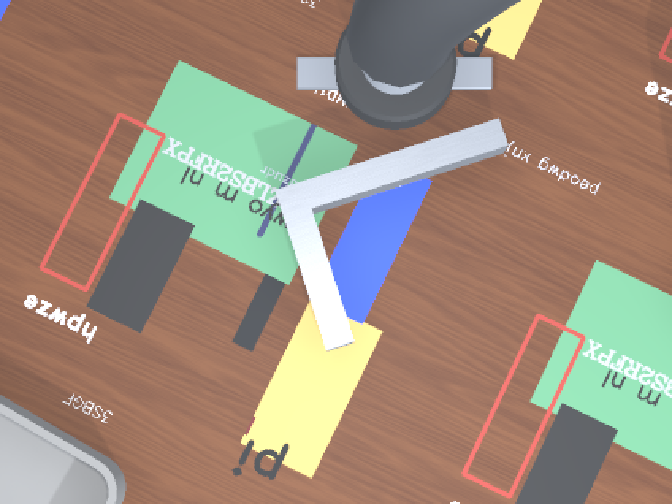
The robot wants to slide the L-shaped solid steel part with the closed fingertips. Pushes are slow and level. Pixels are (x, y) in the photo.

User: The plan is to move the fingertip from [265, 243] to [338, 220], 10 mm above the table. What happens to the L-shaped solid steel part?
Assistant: It slides along with almost no turn.
